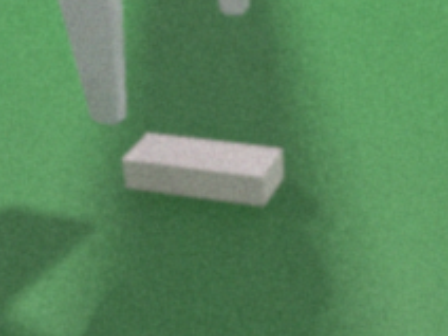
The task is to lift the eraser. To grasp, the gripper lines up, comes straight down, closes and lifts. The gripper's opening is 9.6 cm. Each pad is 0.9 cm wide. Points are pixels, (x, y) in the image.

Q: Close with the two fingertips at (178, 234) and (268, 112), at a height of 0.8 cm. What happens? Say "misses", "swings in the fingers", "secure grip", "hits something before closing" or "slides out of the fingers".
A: secure grip
